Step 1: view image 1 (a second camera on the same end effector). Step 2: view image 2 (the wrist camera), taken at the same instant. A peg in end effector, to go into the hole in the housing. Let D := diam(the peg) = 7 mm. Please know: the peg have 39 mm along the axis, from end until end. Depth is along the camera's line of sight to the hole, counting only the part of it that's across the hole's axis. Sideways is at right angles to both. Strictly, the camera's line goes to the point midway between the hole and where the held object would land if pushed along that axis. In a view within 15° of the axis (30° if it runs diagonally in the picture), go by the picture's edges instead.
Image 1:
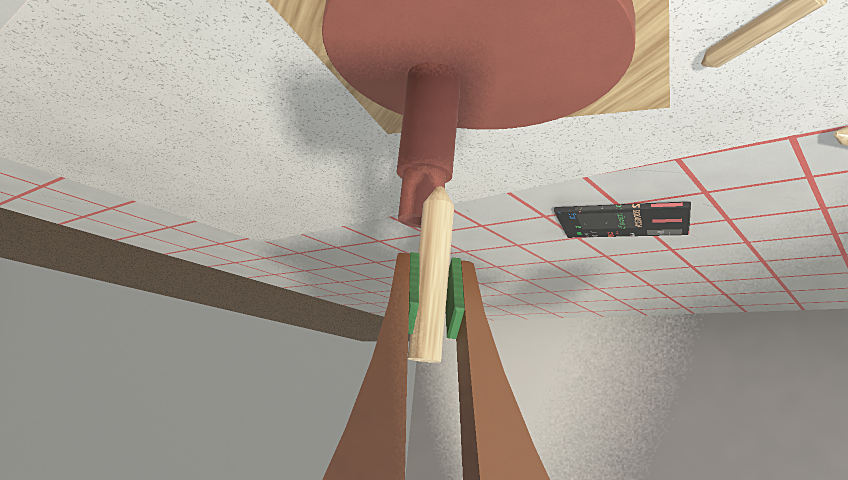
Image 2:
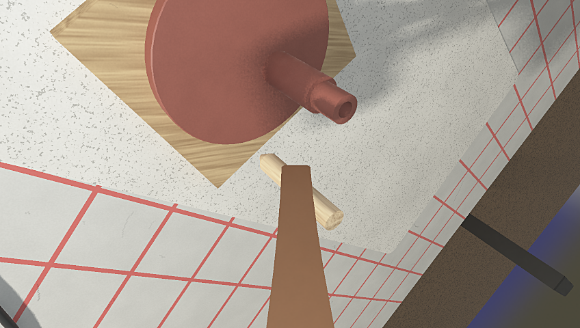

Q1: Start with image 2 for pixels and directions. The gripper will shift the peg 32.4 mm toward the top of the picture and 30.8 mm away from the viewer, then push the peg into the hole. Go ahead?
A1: Yes. It's already straight, so go ahead.
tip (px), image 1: (440, 187)
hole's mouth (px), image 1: (419, 221)
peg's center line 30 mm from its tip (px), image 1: (428, 319)
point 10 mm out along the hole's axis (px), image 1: (416, 253)
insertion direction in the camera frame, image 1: [0.09, -0.95, 0.29]
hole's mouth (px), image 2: (345, 109)
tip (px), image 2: (261, 156)
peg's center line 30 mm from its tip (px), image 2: (315, 204)
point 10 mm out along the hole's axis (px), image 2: (362, 120)
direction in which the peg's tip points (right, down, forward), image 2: [-0.59, -0.49, 0.64]
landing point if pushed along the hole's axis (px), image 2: (251, 147)
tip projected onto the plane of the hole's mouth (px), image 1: (442, 161)

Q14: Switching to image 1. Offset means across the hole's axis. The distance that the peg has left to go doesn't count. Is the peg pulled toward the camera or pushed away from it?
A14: pulled

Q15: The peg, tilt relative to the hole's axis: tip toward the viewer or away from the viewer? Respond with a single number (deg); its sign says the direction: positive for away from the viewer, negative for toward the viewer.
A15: 0
